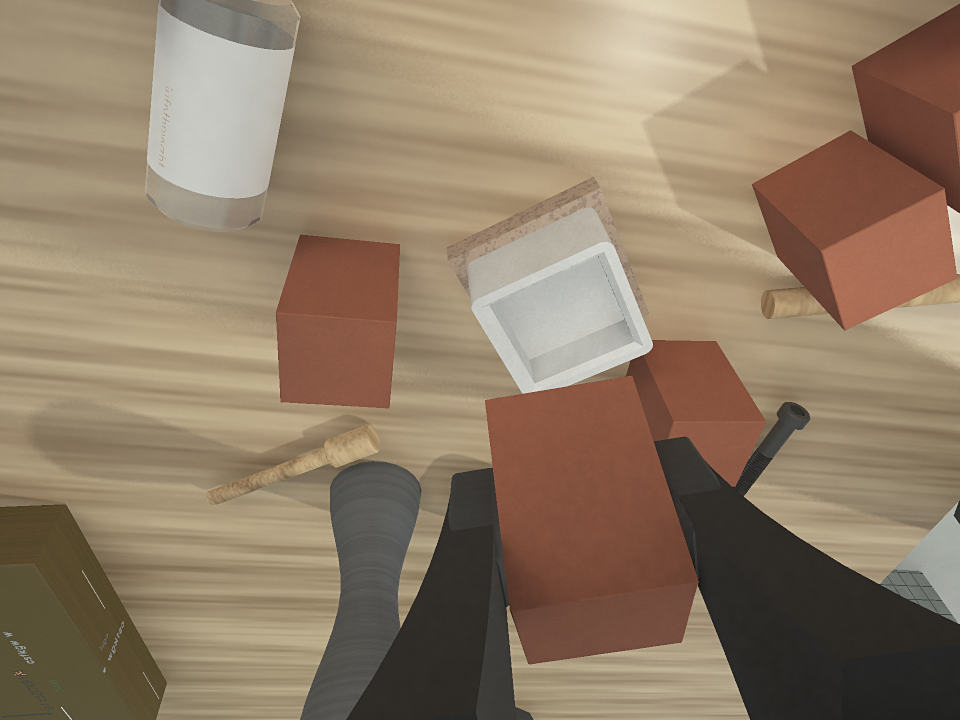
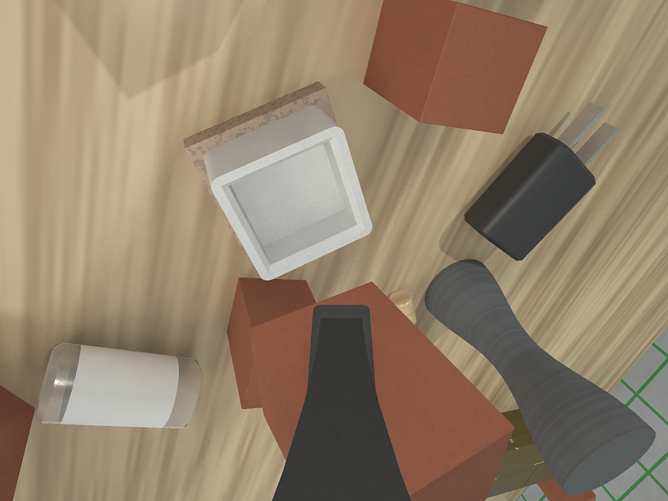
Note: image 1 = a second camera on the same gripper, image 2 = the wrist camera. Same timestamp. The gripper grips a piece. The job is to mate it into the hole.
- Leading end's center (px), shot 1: (562, 428)
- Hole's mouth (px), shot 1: (565, 327)
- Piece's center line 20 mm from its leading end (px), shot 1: (583, 531)
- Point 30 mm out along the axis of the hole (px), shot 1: (592, 413)
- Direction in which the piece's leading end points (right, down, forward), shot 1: [-0.09, -0.75, 0.66]
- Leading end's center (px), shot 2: (315, 349)
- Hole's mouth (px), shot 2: (299, 209)
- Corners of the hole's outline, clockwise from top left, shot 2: (229, 188), (331, 143), (359, 227), (271, 268)
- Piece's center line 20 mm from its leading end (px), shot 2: (372, 431)
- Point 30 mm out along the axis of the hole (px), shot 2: (336, 277)
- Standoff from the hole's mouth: 40.9 mm
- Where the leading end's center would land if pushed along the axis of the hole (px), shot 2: (271, 239)
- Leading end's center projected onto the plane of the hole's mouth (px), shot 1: (530, 305)
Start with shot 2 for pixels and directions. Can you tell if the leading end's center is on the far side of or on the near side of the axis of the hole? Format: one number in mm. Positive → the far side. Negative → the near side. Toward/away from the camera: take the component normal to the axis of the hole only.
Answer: 4.8
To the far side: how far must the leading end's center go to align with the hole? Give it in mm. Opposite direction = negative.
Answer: -4.8
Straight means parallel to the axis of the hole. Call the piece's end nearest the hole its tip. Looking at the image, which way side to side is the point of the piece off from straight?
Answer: Left
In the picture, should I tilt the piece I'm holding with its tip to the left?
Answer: No
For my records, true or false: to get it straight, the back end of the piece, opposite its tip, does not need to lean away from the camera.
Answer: True
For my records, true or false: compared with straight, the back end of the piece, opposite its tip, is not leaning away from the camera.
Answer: False
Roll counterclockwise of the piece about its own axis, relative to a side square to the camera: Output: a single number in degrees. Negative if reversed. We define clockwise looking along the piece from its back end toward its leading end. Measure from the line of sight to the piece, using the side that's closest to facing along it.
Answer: -20
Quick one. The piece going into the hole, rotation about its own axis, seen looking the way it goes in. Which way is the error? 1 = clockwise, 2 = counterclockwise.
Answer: 1
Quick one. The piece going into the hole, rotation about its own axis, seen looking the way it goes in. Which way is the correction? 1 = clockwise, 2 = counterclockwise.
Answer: 2
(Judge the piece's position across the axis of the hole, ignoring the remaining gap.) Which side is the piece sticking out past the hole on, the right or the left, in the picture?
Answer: left
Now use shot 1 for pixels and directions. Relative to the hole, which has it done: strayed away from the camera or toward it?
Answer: toward
